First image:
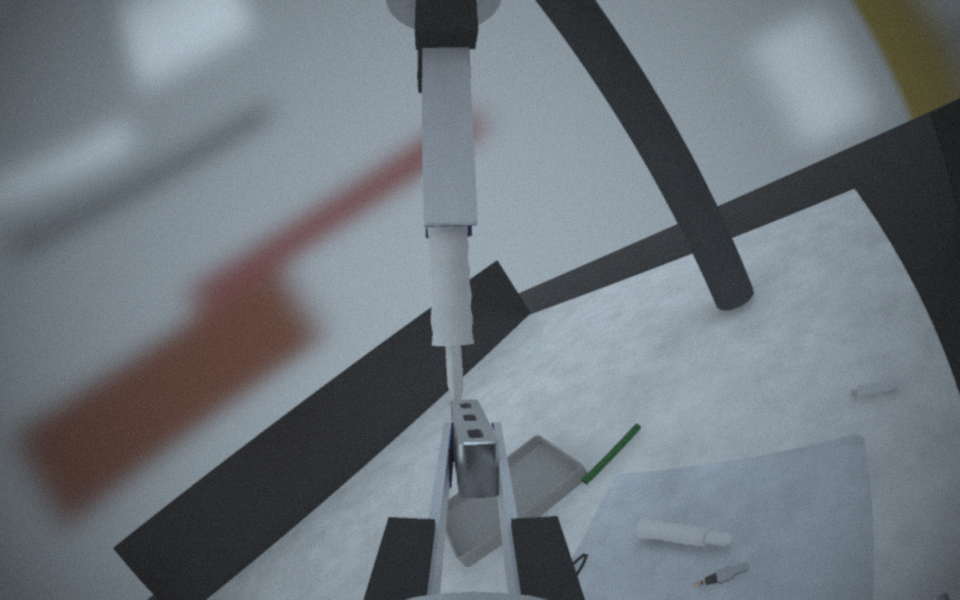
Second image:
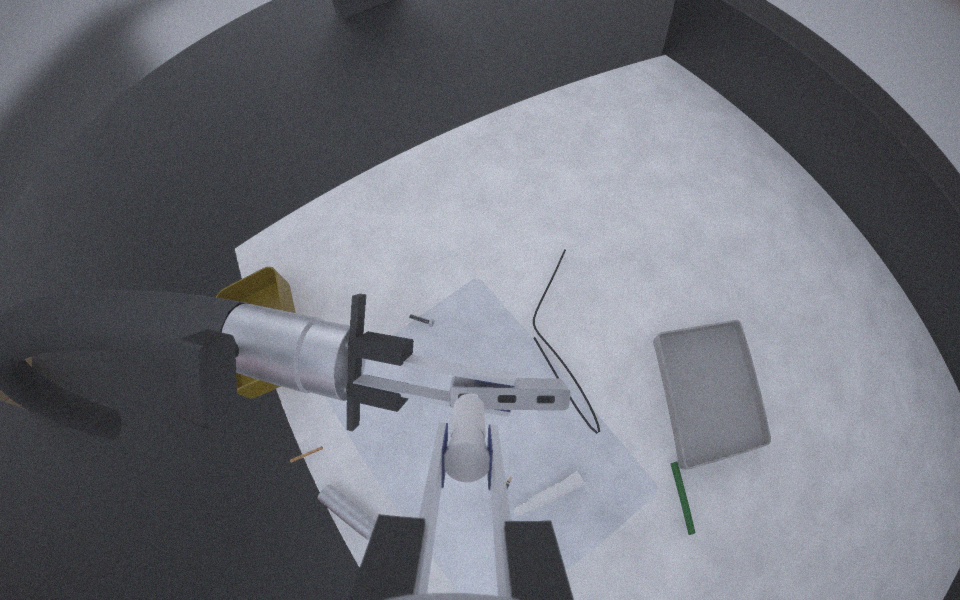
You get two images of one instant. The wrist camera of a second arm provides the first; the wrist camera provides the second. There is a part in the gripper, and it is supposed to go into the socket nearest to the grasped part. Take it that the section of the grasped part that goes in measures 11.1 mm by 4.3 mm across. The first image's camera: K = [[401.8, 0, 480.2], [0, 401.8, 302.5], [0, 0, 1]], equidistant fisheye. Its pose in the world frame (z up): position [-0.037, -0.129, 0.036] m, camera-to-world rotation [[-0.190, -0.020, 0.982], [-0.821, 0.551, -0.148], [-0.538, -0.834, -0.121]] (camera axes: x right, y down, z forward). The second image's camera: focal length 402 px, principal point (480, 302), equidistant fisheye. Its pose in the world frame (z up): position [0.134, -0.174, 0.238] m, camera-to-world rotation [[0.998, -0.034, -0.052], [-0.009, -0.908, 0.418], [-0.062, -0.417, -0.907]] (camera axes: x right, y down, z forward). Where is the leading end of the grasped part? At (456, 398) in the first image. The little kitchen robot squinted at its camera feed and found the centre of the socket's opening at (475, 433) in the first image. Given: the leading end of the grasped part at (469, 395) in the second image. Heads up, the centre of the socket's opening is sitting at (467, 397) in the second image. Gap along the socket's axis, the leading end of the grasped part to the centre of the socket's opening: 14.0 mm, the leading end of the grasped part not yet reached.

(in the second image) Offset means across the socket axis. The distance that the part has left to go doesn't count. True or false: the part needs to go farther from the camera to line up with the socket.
True
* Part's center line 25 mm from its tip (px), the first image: (452, 334)
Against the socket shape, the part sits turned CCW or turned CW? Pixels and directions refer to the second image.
CCW
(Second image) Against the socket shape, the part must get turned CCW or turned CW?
CW
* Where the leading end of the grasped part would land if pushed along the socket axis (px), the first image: (456, 433)
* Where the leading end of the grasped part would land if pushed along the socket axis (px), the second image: (469, 388)
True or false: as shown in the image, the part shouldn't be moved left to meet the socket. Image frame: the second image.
False
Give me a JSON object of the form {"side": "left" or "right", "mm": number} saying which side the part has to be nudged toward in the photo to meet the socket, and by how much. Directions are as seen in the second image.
{"side": "left", "mm": 1}
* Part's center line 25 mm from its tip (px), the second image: (468, 410)
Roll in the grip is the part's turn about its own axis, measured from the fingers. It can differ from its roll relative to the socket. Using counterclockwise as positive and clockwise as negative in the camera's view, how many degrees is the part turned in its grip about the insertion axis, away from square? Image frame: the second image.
+9°
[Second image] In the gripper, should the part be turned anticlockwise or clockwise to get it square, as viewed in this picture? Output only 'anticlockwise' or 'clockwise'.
clockwise
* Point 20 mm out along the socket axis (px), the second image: (467, 409)
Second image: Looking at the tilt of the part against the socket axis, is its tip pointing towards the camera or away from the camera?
Away
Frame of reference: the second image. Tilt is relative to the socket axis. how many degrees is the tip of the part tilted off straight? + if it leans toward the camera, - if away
-2°
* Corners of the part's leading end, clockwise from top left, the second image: (463, 394), (474, 393), (474, 397), (464, 398)
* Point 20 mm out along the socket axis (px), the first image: (474, 383)
